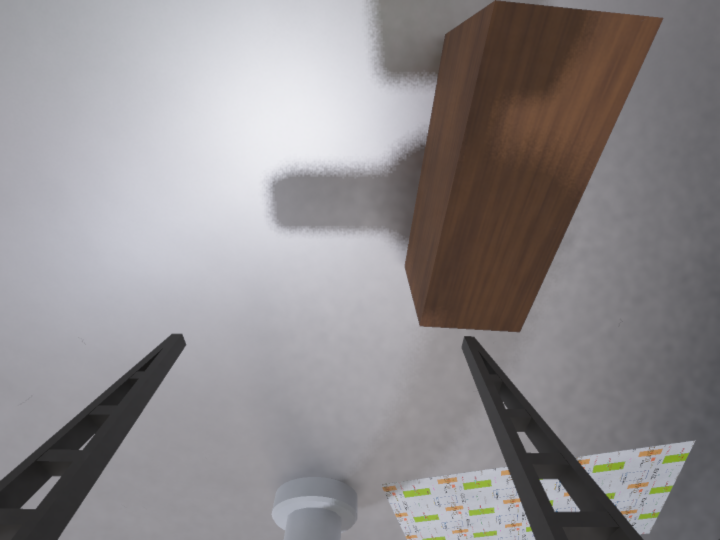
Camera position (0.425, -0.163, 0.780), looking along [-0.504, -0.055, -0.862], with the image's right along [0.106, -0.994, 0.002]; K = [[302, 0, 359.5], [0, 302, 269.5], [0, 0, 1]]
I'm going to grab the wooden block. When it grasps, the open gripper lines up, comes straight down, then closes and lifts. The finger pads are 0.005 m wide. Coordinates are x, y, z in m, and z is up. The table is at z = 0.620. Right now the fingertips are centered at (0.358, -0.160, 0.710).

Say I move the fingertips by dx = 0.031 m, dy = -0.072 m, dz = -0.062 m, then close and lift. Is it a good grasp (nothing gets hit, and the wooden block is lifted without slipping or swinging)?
Yes
